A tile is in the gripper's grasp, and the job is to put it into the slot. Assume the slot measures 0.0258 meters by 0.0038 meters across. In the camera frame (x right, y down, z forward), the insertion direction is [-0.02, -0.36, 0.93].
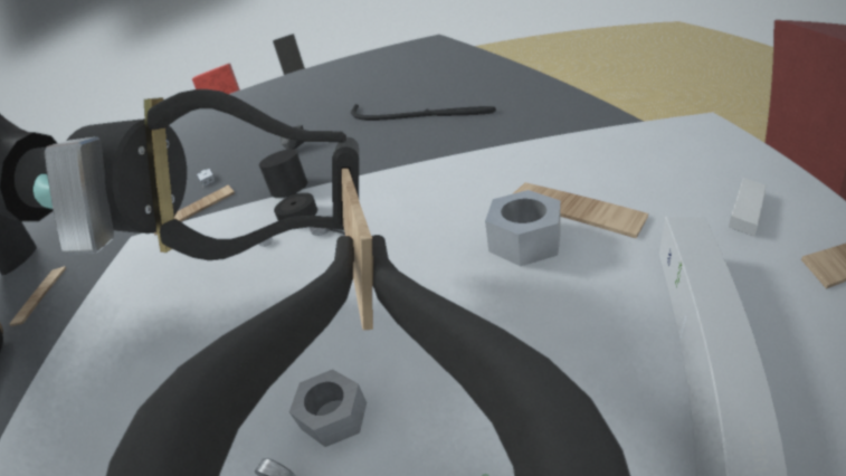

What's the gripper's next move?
Swing the tile's tail end 5 deg left, pivoting on its tip. Then slide it straight in.
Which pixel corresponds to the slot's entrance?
(345, 196)
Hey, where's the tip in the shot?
(345, 196)
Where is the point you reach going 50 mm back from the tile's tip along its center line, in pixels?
(354, 234)
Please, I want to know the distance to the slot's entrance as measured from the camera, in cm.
18.6 cm
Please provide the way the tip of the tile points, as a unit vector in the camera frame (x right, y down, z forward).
[-0.10, -0.36, 0.93]
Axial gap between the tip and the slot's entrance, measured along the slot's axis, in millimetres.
Can't tell exactly from nearly end-on: roughly 0 to 14 mm. A side view would settle it.
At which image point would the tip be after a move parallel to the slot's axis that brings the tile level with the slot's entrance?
(345, 196)
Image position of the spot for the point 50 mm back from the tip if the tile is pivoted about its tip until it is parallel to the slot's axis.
(341, 234)
